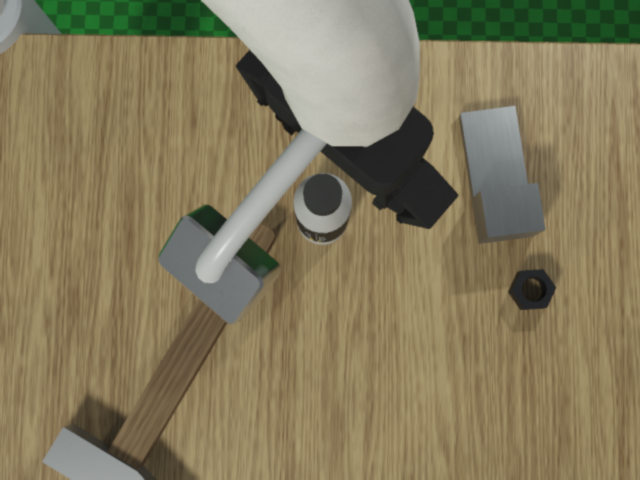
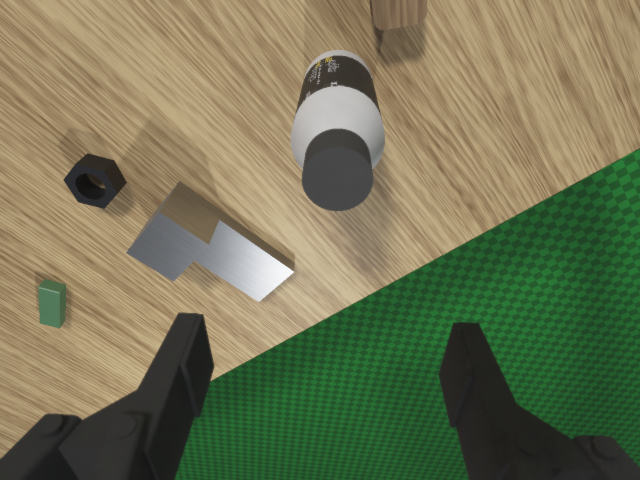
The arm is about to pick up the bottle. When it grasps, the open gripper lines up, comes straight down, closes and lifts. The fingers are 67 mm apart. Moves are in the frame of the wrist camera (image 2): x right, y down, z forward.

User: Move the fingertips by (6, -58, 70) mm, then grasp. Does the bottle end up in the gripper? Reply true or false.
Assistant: true

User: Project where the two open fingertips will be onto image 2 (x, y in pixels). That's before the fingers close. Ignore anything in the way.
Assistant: (264, 176) and (412, 180)
